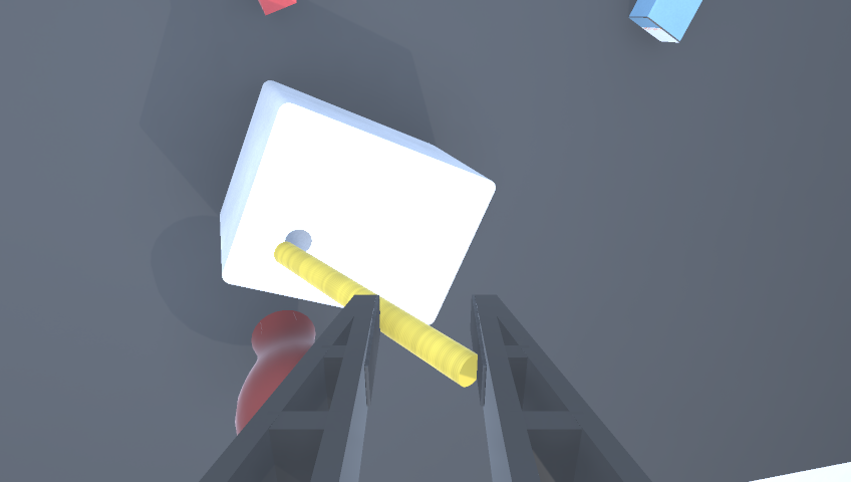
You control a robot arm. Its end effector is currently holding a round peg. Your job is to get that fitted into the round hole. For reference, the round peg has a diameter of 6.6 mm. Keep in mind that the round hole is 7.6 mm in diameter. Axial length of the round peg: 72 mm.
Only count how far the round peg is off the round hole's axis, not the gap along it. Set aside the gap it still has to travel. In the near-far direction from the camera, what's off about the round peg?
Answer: It's too far from the camera.
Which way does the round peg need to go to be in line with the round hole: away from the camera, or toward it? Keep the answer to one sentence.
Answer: It needs to go toward the camera.
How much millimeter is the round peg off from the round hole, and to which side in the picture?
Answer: 4.6 mm to the left
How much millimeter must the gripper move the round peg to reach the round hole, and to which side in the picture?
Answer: 4.6 mm to the right
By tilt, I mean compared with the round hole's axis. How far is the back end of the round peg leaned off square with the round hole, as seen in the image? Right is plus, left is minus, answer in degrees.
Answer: 21°
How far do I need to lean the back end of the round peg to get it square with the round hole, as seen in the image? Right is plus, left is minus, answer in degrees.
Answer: -21°
